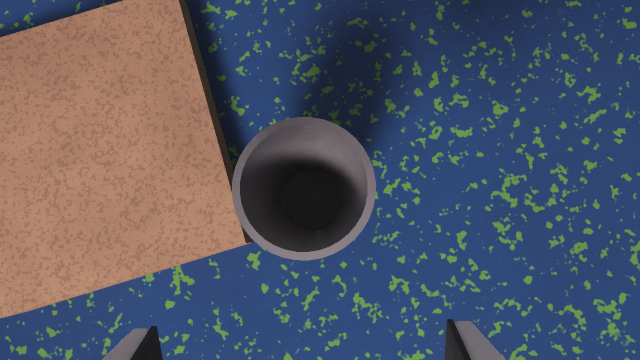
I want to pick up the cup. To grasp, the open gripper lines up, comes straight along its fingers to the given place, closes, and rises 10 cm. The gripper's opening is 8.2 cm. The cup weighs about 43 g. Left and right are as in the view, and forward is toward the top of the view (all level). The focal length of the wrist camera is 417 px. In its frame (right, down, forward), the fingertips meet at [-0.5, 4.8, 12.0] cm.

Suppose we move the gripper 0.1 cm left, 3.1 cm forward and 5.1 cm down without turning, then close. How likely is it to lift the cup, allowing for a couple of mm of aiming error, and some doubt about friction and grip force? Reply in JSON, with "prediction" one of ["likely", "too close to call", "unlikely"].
{"prediction": "unlikely"}
